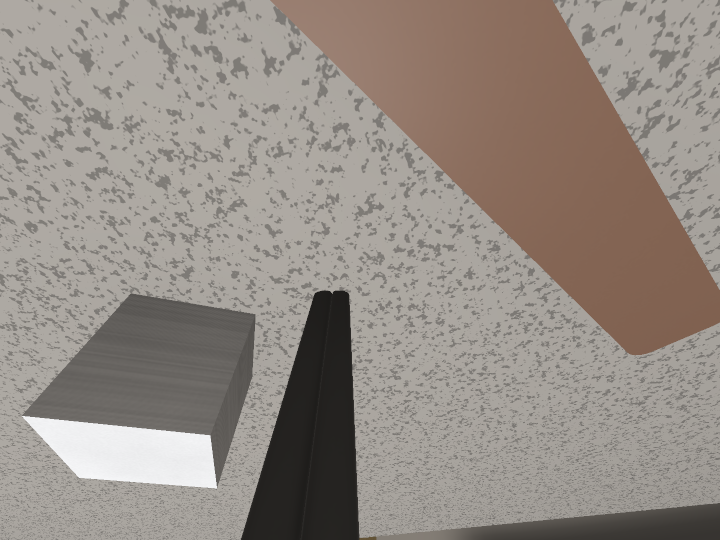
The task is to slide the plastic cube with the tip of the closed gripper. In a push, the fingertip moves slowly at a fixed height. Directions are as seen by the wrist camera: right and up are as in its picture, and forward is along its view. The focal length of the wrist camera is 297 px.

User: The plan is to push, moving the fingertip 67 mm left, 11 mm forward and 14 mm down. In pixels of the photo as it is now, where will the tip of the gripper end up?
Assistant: (151, 334)

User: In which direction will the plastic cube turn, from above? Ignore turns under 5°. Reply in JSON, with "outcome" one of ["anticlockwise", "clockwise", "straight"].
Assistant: {"outcome": "anticlockwise"}

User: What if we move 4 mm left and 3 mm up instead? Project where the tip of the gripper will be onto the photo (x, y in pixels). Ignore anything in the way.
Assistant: (321, 290)

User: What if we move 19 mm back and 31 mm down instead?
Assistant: (325, 425)

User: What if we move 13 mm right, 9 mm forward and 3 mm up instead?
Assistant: (371, 287)
